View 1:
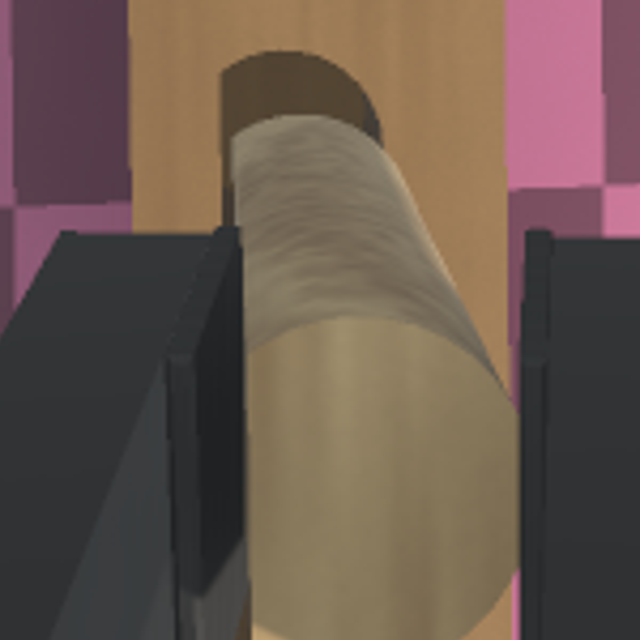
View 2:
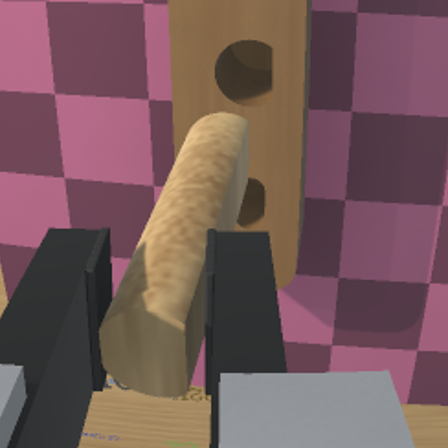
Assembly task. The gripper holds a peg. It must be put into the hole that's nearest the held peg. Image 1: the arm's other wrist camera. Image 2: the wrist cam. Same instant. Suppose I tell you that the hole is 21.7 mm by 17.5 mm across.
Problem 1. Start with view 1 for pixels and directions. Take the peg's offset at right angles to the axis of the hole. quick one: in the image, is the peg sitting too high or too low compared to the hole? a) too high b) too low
a
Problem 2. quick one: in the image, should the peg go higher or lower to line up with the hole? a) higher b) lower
b
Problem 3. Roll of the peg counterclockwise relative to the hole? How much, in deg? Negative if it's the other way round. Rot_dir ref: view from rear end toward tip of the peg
0
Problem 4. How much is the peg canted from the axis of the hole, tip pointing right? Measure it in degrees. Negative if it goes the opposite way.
0
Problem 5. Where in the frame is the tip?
[299, 227]
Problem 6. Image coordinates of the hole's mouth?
[282, 150]
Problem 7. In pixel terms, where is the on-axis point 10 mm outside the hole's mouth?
[285, 166]
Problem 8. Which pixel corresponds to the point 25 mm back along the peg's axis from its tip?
[312, 292]
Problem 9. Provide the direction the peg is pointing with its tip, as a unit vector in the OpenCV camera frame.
[-0.13, -0.02, 0.99]
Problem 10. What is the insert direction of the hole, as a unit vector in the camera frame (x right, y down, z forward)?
[-0.13, -0.02, 0.99]
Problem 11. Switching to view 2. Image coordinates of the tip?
[225, 149]
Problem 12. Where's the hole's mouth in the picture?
[250, 73]
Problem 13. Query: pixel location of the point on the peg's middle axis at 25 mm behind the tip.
[206, 202]
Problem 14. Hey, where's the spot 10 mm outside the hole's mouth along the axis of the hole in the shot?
[245, 87]
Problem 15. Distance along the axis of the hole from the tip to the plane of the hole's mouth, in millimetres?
46.4 mm
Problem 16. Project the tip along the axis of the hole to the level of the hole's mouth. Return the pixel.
[250, 76]
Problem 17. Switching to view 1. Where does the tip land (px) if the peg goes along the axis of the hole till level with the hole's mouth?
[282, 142]
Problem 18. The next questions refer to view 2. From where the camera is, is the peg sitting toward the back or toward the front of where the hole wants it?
back
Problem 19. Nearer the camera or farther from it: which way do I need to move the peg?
Nearer the camera.
